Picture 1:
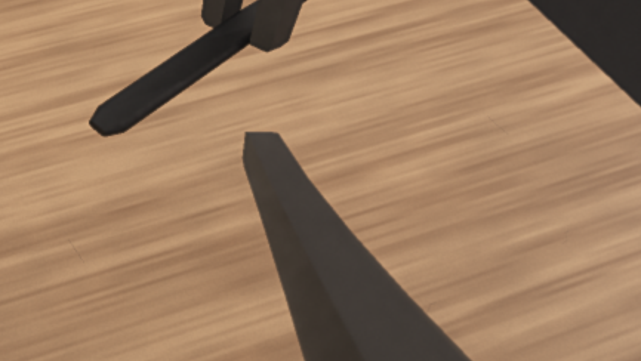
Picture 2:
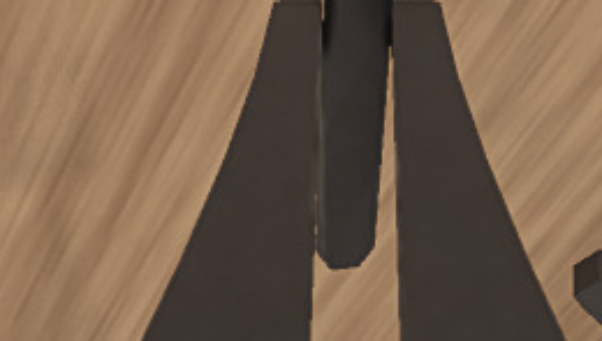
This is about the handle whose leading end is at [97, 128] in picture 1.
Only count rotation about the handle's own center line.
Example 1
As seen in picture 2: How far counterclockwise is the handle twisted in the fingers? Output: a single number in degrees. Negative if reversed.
9

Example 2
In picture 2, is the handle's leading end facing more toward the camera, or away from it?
Away

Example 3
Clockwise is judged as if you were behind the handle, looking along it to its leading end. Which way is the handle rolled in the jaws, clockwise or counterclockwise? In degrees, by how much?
Counterclockwise, 9 degrees

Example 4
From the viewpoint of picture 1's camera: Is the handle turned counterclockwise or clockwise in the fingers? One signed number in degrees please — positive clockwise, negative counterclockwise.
9

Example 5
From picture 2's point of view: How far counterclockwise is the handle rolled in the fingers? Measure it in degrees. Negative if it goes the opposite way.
9
